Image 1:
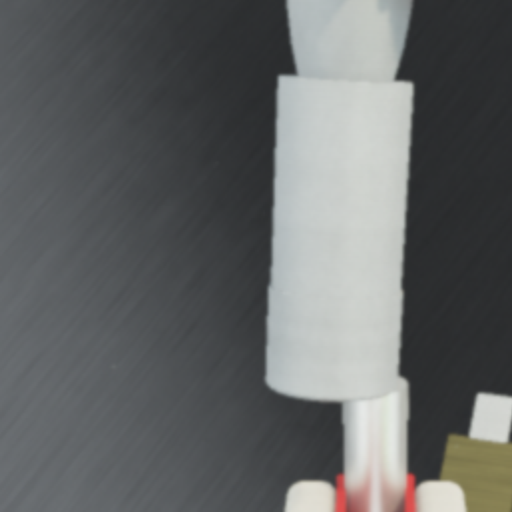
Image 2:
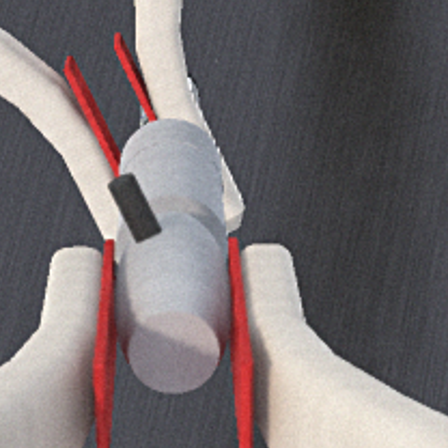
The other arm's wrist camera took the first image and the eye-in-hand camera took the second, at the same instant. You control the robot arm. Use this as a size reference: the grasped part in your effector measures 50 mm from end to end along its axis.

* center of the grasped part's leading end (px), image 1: [331, 386]
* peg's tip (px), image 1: [375, 383]
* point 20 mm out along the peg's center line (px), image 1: [375, 174]
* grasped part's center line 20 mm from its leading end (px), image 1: [342, 154]
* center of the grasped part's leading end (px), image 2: [170, 166]
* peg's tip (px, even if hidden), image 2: [178, 254]
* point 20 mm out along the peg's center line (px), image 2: [181, 300]
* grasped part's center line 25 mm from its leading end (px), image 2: [171, 244]
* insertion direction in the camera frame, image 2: [-0.02, -0.27, 0.96]
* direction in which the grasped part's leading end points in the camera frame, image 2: [-0.02, -0.38, 0.92]
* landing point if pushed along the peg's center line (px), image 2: [170, 160]
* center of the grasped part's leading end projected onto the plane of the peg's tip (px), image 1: [331, 423]
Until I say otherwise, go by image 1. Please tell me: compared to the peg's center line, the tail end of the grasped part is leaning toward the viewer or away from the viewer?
away
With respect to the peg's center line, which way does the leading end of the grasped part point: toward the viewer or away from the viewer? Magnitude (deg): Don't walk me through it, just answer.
6° toward
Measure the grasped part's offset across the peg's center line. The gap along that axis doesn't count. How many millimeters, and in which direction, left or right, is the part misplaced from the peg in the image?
4.1 mm, left
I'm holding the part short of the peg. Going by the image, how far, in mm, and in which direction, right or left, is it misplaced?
4.1 mm, left
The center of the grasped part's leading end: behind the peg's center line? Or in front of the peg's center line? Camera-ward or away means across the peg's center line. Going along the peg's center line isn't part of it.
in front
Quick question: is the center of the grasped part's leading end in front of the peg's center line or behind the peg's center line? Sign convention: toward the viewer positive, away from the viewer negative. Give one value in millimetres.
10.6
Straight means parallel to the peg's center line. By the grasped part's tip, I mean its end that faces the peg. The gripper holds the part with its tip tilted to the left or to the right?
The tip is tilted to the left.
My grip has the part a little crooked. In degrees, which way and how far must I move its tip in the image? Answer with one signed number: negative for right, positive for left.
-3°
